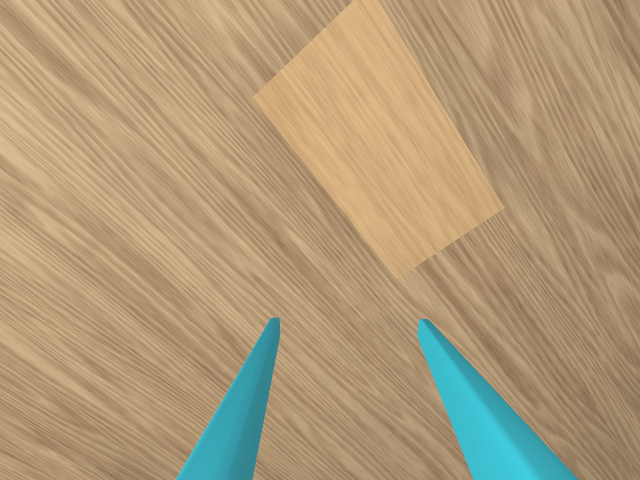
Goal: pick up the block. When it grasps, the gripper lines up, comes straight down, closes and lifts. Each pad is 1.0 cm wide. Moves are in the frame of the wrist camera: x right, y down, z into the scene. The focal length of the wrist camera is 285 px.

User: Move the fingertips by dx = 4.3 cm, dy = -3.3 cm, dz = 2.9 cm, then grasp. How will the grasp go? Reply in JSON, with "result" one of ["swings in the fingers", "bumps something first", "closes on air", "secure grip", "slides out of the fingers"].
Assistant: {"result": "bumps something first"}

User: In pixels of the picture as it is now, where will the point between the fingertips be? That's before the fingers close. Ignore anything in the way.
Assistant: [428, 242]

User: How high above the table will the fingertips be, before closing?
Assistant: 1.7 cm

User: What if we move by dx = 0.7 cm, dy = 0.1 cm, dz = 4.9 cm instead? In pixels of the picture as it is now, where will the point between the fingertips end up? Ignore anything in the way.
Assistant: [352, 302]

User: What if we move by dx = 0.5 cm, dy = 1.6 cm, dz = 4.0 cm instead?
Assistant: [351, 334]

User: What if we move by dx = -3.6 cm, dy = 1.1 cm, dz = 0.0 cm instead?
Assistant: [257, 353]
